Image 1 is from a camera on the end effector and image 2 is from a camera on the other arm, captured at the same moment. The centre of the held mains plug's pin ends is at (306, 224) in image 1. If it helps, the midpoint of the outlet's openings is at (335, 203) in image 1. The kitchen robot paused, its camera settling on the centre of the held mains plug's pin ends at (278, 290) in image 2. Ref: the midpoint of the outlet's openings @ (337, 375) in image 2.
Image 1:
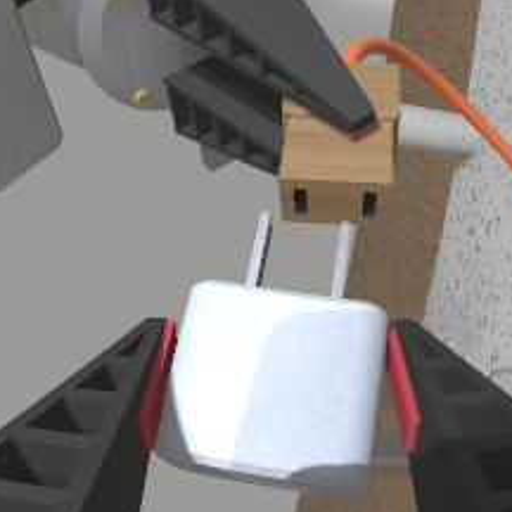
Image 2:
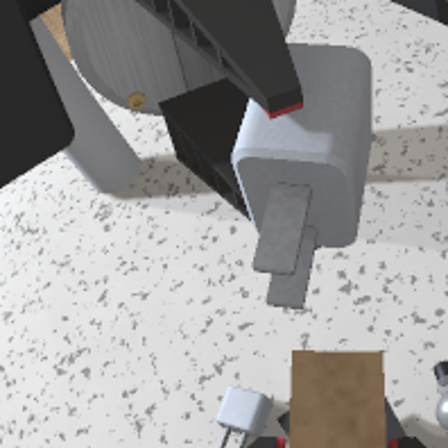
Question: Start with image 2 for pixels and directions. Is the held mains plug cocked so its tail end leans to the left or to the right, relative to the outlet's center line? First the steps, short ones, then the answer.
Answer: Tip at (278, 290)
30 mm back along its center line: (312, 139)
If it were straight, that would be at (287, 144)
The difference has a component of 24.5 px to the right
At about 5.48 px/mm, that's 24.5 / 5.48 = 4.5 mm
Its tail end leans asin(4.5 / 30) = 9° that way, so its tip points to the left
So: right

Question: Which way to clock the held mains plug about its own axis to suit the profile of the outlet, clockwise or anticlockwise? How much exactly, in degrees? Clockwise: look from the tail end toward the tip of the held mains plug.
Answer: 3° anticlockwise

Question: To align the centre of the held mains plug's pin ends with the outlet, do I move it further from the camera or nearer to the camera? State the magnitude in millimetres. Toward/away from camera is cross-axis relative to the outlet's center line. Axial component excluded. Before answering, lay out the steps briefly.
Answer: Image 2: tip at (278, 290), outlet at (337, 375)
Image 1: tip at (306, 224), outlet at (335, 203)
Let g be the gap along the axis, d the offset away from image 2's camera, and s the offset to the right in image 2
s ≈ -9.4 mm
In image 2 it looks 13.0 mm out along the axis: 0.94 g - 0.33 d - 0.02 s = 13.0
In image 1 it looks -4.4 mm across the axis (right is positive): 1.0 d + 0.1 s = -4.4
Solving: g = 12.4 mm, d = -3.5 mm
So: 3.5 mm further

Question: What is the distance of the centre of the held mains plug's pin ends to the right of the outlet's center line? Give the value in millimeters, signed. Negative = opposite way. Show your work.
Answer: Tip at (278, 290), outlet at (337, 375)
Gap along the axis ≈ 12.4 mm
Pushed straight in, it lands at (274, 366)
Its miss has a component of 62.9 px to the left
Scale that way ≈ 6.69 px/mm
Offset = 62.9 / 6.69 = 9.4 mm
So: -9.4

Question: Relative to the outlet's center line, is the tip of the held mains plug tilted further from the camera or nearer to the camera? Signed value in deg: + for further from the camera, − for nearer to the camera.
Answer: 4

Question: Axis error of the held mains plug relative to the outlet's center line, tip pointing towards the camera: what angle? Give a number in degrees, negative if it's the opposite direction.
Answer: -4
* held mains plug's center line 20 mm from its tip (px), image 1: (285, 341)
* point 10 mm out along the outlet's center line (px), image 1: (331, 247)
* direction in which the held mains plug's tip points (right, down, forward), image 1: [0.17, -0.76, 0.63]
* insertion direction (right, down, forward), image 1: [0.13, -0.65, 0.74]
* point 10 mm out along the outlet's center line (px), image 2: (337, 316)
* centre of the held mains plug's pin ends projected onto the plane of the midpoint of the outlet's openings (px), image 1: (313, 168)

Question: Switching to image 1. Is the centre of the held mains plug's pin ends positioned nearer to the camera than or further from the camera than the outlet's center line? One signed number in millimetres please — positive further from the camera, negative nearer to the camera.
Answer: -8.9

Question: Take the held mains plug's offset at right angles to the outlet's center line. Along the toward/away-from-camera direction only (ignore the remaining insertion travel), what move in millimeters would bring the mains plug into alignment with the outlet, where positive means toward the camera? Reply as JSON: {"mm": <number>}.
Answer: {"mm": -8.9}
